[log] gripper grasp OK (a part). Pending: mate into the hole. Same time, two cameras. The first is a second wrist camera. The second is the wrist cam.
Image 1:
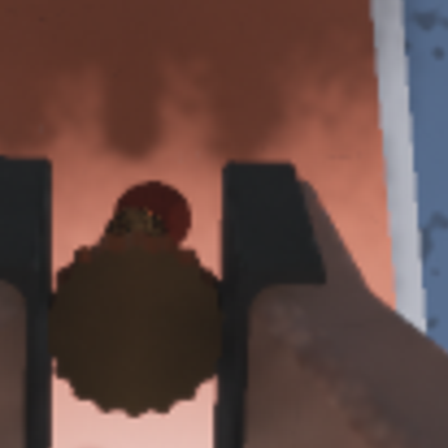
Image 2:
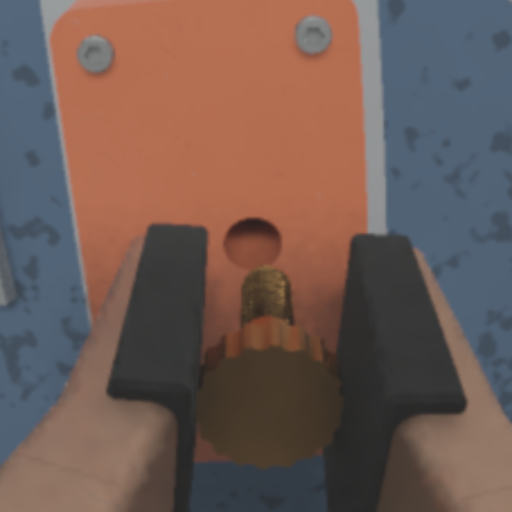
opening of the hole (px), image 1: (152, 219)
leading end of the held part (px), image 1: (135, 237)
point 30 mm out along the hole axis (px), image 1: (155, 328)
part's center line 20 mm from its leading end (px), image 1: (135, 313)
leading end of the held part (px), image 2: (266, 287)
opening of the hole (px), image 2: (252, 244)
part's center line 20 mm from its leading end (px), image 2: (268, 383)
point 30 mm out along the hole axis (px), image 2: (253, 378)
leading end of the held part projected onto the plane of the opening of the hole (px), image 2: (265, 252)
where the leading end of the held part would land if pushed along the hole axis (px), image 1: (135, 208)
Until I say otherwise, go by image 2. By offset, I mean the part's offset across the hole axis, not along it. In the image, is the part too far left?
No
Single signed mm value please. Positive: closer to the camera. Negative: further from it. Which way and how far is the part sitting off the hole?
-1
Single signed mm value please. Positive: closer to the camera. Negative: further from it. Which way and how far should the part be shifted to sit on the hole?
1
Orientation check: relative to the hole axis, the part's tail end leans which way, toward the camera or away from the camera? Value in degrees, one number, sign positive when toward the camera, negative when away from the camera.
0
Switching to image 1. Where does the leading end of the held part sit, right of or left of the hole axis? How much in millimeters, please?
left, 2 mm
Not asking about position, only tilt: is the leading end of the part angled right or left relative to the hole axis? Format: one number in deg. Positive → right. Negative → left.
0
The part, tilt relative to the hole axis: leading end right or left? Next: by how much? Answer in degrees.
0°
